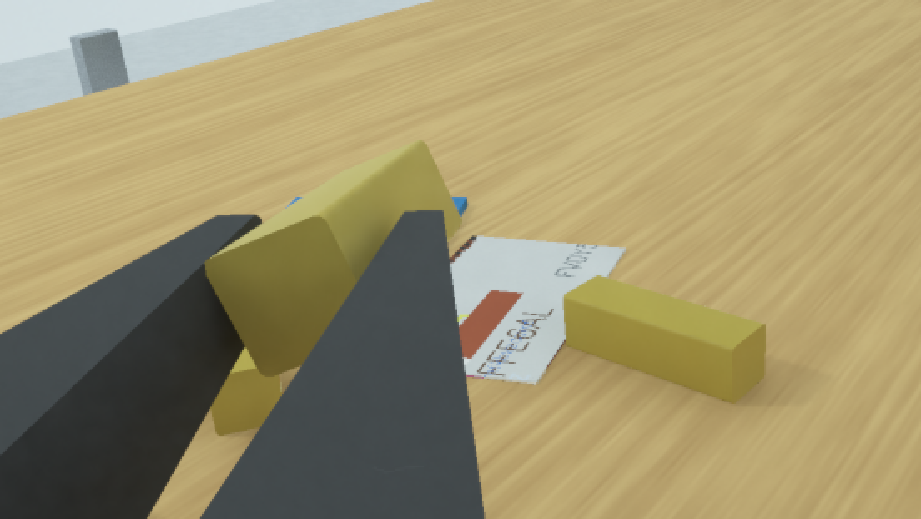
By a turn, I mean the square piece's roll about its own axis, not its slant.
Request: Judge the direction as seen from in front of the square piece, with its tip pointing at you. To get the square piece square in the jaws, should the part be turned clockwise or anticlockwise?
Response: Anticlockwise
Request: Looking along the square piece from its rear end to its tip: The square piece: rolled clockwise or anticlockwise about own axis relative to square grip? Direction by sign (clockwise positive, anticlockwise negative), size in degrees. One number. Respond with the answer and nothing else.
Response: -20.9
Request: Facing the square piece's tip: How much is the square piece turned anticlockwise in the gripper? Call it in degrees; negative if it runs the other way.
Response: -20.9
